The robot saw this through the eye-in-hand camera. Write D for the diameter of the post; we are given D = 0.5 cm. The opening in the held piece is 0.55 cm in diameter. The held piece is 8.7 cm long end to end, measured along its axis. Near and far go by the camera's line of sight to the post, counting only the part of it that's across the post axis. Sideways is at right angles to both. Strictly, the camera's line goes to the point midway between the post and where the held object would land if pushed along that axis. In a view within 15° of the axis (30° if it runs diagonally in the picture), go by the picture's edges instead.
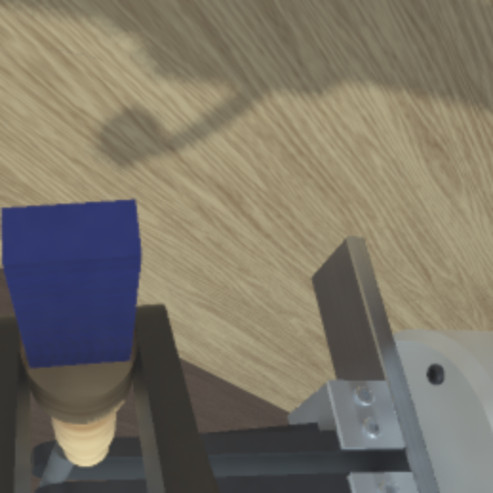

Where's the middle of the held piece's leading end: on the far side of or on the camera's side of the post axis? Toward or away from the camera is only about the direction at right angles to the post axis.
far side
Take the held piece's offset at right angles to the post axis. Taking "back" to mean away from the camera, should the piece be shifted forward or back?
forward
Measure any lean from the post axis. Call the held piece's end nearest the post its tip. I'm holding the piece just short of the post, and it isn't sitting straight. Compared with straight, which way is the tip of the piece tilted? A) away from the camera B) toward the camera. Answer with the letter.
A
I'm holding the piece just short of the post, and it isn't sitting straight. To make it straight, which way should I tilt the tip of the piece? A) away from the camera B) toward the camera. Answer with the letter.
B
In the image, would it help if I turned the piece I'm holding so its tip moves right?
No
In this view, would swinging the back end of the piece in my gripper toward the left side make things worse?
Yes
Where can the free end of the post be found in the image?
(67, 447)
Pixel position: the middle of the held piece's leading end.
(85, 443)
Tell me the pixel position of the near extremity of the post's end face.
(62, 458)
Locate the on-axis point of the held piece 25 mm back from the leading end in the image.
(83, 409)
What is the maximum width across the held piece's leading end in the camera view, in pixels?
47
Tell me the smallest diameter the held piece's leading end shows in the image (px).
46
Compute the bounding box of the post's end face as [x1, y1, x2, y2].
[54, 435, 80, 459]
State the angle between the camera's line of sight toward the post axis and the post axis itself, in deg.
20
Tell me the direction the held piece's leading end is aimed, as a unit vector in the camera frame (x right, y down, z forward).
[-0.03, 0.40, 0.92]
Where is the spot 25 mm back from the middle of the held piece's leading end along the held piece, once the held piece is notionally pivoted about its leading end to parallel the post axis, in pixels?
(110, 393)
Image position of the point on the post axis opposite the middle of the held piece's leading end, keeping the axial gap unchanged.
(69, 443)
